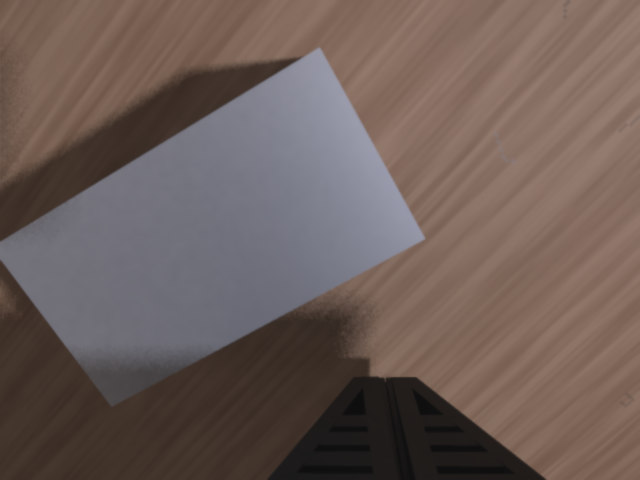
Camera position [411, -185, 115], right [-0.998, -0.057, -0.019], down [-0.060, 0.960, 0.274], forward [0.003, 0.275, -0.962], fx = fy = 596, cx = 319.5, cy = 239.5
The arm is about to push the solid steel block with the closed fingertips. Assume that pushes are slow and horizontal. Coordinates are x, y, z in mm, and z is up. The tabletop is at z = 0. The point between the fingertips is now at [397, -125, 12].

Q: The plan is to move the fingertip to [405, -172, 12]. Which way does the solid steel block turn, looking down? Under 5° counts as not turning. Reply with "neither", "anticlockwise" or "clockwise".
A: anticlockwise
